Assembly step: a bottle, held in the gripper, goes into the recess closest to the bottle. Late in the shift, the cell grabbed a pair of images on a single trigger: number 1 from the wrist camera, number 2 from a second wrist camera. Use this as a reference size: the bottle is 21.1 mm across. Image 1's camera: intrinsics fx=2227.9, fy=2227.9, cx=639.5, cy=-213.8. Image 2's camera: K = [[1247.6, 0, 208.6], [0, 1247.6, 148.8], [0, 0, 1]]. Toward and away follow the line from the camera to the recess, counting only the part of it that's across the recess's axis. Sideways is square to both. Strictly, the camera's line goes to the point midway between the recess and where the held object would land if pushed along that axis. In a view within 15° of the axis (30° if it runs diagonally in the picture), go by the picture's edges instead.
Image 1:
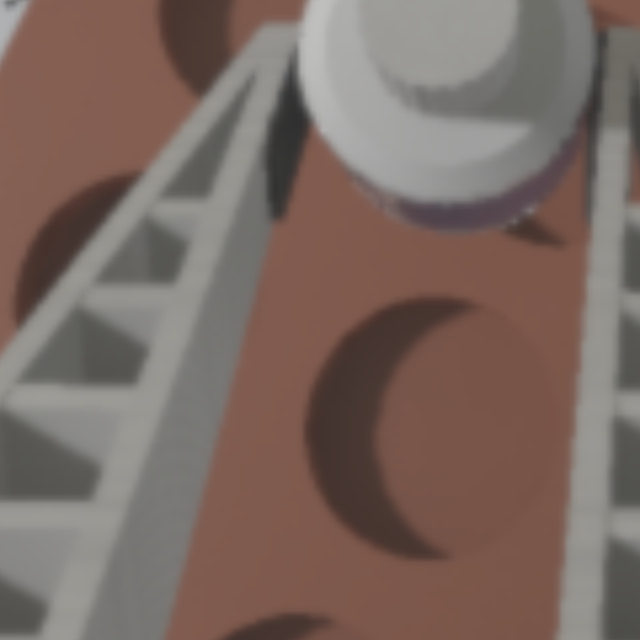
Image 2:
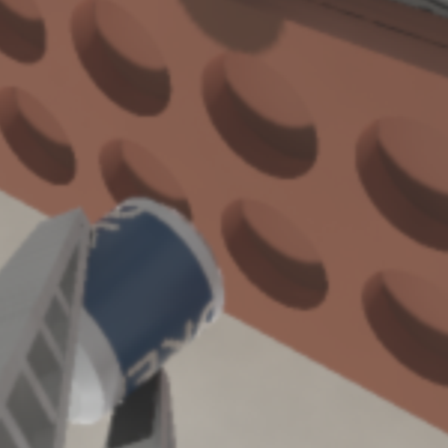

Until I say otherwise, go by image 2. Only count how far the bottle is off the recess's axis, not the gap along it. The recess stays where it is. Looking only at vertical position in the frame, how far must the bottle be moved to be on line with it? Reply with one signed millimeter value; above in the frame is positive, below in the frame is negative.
+7.7 mm
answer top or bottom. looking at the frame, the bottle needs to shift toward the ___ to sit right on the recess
top
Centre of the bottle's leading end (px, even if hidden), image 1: (460, 107)
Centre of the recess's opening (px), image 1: (562, 122)
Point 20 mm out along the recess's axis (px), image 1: (550, 82)
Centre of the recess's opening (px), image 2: (257, 116)
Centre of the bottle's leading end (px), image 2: (176, 254)
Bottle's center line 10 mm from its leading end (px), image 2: (128, 293)
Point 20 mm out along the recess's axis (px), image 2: (171, 188)
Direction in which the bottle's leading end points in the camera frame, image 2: [0.66, -0.48, 0.58]
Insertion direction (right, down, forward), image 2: [0.64, -0.53, 0.55]
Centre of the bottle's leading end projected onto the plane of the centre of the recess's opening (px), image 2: (289, 155)
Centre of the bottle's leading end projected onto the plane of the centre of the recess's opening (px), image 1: (487, 157)
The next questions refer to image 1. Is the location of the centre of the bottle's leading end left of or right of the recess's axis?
Left
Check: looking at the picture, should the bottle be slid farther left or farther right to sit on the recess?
Farther right
